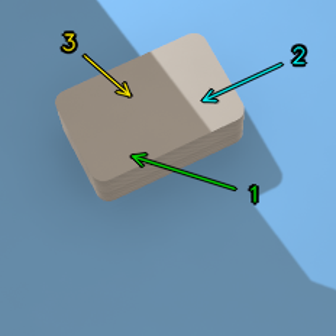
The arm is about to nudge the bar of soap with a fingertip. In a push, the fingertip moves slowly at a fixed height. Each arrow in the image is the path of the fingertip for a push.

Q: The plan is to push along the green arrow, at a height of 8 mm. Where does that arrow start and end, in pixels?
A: From [234, 188] to [132, 156]

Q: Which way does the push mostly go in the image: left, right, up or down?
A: left

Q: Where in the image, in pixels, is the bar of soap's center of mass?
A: [151, 117]

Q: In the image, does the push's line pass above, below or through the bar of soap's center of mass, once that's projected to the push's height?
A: Below it

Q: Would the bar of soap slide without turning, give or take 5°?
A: No.
